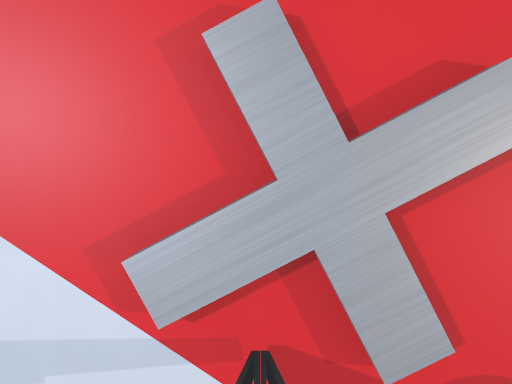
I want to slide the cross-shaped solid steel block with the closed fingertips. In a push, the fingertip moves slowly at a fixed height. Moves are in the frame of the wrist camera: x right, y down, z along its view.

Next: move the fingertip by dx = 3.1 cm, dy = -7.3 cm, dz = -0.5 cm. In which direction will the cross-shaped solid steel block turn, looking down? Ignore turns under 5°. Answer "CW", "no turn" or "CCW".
no turn

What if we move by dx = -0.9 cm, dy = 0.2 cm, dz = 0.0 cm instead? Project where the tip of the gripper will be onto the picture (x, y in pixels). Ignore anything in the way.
[236, 367]
